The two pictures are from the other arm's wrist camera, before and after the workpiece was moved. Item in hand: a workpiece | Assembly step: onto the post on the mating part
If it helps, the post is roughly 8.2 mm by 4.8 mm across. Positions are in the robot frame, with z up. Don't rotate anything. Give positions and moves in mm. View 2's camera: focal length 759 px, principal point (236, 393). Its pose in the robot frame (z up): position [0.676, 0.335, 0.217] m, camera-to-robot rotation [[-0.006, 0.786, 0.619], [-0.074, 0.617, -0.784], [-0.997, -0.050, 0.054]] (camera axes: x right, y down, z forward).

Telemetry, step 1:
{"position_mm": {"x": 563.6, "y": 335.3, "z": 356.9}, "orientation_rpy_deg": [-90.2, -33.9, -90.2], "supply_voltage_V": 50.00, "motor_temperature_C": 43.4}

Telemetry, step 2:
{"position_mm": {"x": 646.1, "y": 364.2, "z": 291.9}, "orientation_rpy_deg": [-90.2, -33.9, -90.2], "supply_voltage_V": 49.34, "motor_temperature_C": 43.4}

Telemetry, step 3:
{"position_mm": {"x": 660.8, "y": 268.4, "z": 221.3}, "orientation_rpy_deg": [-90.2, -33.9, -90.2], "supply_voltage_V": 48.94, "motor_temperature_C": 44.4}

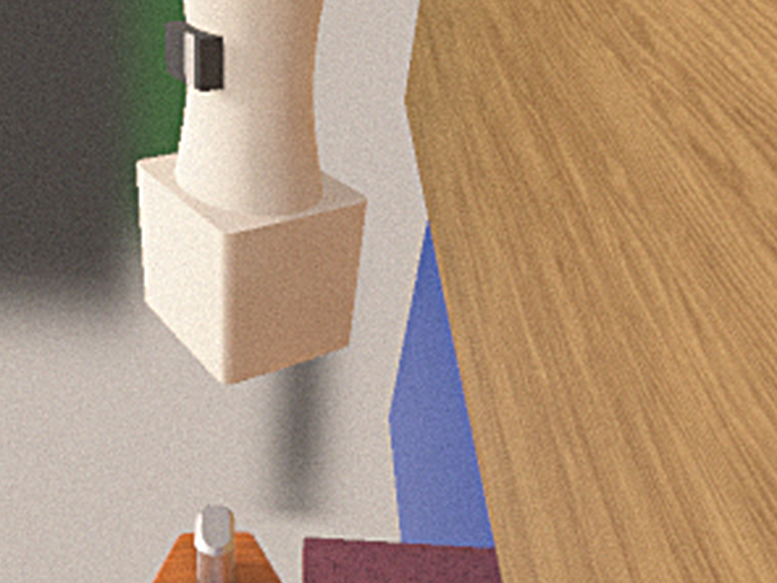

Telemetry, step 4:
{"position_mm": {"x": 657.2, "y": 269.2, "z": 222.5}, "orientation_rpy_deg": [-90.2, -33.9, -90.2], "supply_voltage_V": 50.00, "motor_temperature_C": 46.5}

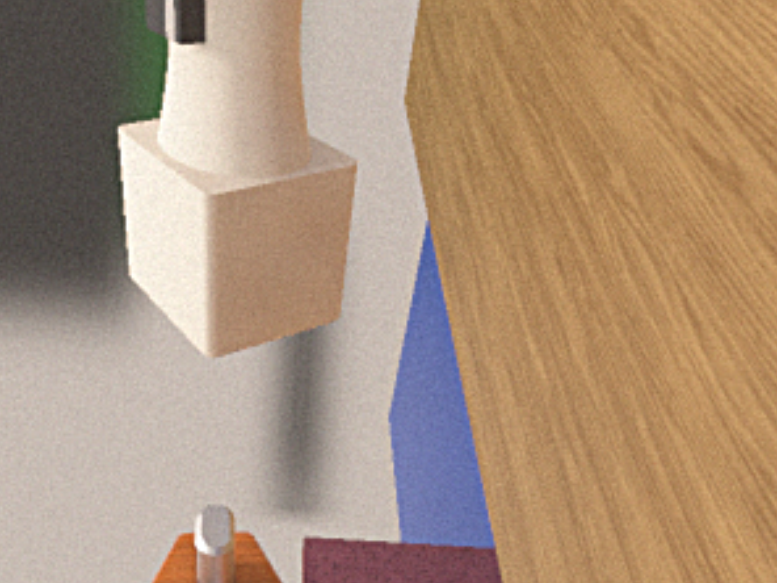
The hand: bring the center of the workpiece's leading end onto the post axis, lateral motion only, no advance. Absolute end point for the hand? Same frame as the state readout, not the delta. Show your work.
Now at {"x": 657.2, "y": 269.2, "z": 222.5}
Move by {"x": 0.0, "y": 2.7, "z": 1.6}
x: 657.2 + 0.0 = 657.2
y: 269.2 + 2.7 = 271.9
z: 222.5 + 1.6 = 224.1
Final answer: {"x": 657.2, "y": 271.9, "z": 224.1}
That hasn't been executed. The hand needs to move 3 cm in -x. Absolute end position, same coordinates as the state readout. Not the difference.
{"x": 627.2, "y": 269.2, "z": 222.5}
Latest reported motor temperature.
46.5 C
